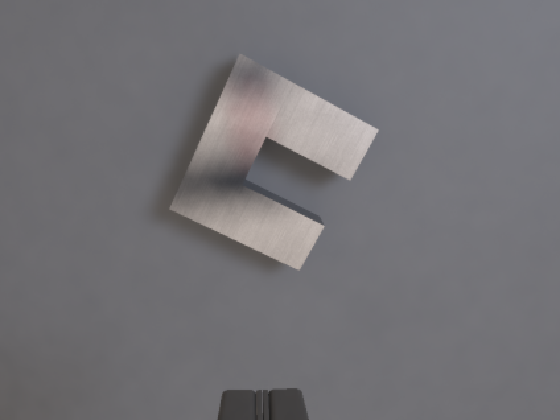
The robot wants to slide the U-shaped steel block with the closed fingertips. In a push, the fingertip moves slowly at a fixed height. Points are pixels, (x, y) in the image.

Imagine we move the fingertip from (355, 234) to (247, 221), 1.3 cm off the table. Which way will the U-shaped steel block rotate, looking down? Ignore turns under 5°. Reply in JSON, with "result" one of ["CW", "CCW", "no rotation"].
{"result": "CW"}
